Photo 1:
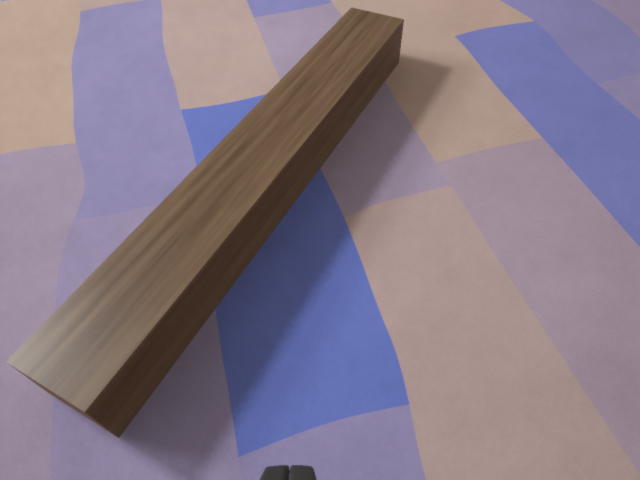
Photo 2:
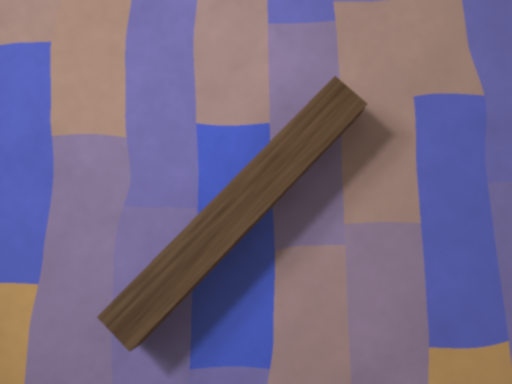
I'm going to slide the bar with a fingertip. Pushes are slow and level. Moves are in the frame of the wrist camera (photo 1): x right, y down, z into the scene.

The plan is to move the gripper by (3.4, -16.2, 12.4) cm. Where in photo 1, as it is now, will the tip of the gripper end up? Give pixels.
(373, 32)

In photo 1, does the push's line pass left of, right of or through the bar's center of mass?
Right of it

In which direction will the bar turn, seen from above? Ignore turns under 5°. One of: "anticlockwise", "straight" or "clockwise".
anticlockwise

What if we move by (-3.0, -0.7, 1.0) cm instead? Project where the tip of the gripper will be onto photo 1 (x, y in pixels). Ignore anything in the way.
(176, 430)
